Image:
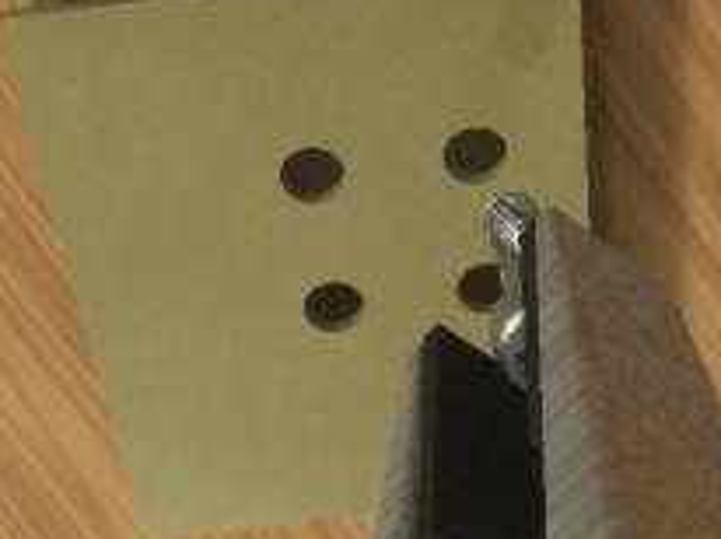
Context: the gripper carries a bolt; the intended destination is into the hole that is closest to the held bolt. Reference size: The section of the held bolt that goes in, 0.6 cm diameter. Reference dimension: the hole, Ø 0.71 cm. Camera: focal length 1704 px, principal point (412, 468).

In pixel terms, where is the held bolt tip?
(510, 215)
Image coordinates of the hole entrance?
(475, 155)
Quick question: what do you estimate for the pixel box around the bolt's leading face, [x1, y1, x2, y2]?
[482, 190, 537, 240]
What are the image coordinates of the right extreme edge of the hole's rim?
(507, 149)
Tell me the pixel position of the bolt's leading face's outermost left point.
(482, 222)
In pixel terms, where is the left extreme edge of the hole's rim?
(443, 162)
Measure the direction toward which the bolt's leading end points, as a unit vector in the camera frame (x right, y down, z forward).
[-0.13, -0.60, 0.79]
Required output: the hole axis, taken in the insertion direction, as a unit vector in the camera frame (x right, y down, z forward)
[-0.06, -0.66, 0.74]
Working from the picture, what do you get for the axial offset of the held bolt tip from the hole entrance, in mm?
10
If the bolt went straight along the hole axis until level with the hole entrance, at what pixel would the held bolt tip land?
(500, 164)
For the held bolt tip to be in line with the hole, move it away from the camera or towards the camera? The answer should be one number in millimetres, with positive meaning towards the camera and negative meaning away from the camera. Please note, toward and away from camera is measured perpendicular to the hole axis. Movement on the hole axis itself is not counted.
2
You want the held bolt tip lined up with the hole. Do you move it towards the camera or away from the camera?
Towards
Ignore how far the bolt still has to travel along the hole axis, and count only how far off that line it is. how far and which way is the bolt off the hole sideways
2 mm right
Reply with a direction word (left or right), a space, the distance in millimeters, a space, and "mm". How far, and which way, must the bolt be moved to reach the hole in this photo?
left 2 mm
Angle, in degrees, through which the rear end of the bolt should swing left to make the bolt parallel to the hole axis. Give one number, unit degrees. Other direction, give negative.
4
